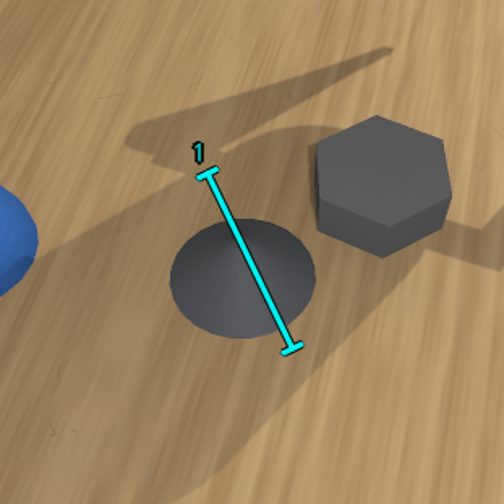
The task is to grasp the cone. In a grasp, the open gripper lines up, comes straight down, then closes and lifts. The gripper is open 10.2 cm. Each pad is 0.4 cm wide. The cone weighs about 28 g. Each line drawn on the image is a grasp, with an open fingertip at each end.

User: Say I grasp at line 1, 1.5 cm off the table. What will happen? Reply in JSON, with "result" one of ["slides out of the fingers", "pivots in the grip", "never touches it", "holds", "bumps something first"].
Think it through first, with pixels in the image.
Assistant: Open fingertips: [207, 173] and [292, 348]
Way in: clear.
The fingers overlap it by 0.9 cm from their tips.
They meet a corner or a slope.
That's too steep for friction to hold.
Answer: {"result": "slides out of the fingers"}
